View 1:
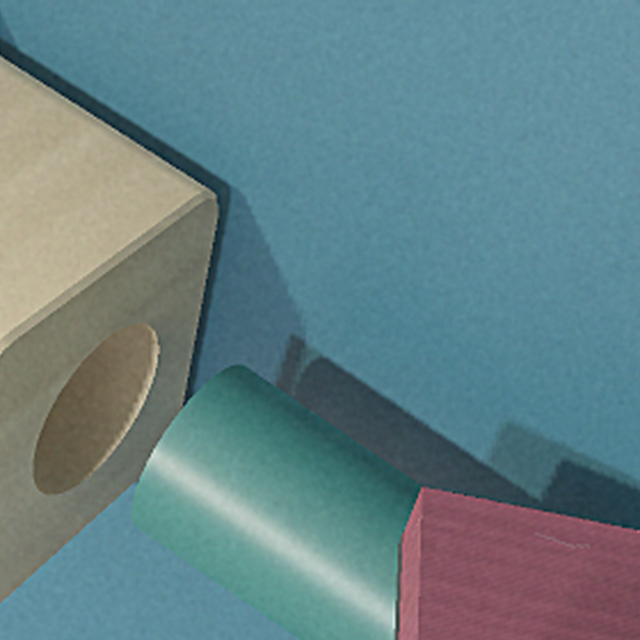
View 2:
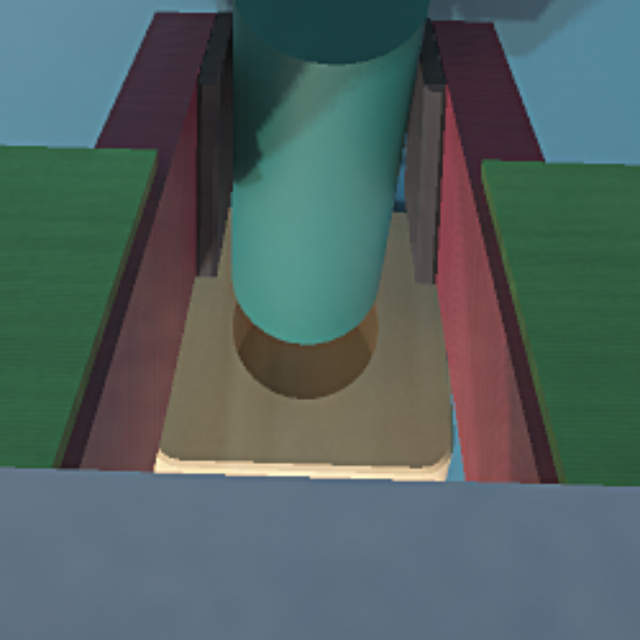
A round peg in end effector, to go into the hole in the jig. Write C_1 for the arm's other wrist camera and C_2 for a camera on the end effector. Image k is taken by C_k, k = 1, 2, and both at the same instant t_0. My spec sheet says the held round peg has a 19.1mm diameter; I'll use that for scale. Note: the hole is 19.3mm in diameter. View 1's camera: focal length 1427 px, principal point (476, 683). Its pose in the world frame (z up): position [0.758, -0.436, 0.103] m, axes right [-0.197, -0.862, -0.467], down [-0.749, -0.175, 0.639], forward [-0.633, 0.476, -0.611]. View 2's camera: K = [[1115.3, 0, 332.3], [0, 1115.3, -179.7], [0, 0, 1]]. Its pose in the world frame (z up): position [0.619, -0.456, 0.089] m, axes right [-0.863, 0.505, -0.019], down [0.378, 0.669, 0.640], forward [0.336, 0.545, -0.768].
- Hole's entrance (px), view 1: (97, 410)
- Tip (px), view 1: (192, 448)
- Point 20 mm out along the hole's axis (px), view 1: (267, 521)
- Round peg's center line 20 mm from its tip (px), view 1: (359, 562)
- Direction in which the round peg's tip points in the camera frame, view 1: [-0.82, -0.56, 0.04]
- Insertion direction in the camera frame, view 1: [-0.83, -0.55, 0.07]
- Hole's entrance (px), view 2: (305, 323)
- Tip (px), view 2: (306, 269)
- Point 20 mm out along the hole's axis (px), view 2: (308, 243)
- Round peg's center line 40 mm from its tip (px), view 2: (323, 77)
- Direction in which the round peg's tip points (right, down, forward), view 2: [-0.06, 0.76, 0.64]
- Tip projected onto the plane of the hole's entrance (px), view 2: (305, 305)
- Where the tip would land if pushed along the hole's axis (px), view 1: (113, 396)

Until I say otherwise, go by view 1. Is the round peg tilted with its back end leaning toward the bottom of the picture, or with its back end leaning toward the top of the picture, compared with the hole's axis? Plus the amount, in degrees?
Down, 1.2 degrees

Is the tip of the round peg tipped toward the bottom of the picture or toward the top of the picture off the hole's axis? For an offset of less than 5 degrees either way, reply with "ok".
ok

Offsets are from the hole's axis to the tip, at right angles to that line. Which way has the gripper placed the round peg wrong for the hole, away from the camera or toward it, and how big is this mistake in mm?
Away from the camera, 1.4 mm.

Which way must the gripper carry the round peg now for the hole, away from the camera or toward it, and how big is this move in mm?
Toward the camera, 1.4 mm.

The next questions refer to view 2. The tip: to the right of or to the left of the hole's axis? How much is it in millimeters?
Left, 0.2 mm
